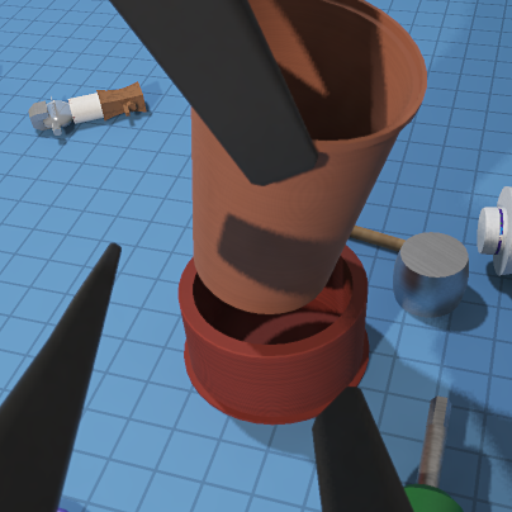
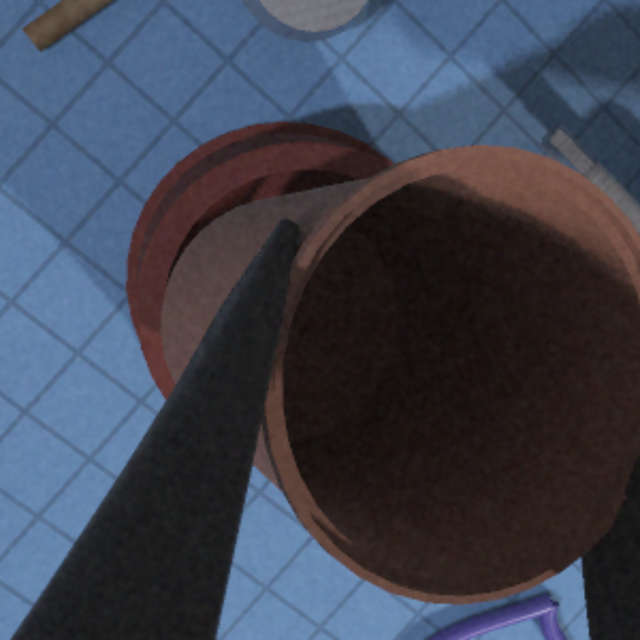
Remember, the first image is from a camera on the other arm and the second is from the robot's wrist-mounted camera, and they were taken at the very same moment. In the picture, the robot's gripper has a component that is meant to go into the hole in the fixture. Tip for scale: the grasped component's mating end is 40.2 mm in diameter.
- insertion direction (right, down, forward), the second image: [-0.27, -0.24, 0.93]
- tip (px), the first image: [262, 255]
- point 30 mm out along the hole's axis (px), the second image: [335, 350]
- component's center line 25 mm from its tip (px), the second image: [344, 339]
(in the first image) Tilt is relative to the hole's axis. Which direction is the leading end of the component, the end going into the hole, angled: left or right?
left
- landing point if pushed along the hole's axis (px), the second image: [281, 314]
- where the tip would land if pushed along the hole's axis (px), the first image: [264, 274]
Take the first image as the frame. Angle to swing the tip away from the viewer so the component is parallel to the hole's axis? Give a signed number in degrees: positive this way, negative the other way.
-10
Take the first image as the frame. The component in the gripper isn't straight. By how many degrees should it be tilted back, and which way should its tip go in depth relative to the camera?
10°, tip toward the camera
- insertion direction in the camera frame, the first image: [0.07, 0.65, 0.76]
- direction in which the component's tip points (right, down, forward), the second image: [-0.48, -0.13, 0.87]
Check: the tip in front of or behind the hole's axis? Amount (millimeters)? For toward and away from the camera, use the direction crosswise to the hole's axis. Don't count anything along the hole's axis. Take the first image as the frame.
4.0 mm behind
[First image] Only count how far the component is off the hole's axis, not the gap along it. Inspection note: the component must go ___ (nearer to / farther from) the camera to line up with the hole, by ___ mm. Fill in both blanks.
Nearer to, 4.0 mm
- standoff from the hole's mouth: 7.5 mm
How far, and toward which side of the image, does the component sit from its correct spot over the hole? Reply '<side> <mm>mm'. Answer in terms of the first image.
left 2.3mm
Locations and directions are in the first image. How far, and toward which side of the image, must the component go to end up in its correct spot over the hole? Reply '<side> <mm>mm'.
right 2.3mm
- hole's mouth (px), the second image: [309, 310]
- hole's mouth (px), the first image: [272, 283]
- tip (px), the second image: [286, 323]
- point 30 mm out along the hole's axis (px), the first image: [267, 201]
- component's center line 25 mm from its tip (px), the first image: [275, 196]
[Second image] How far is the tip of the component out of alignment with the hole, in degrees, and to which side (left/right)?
13 degrees, left
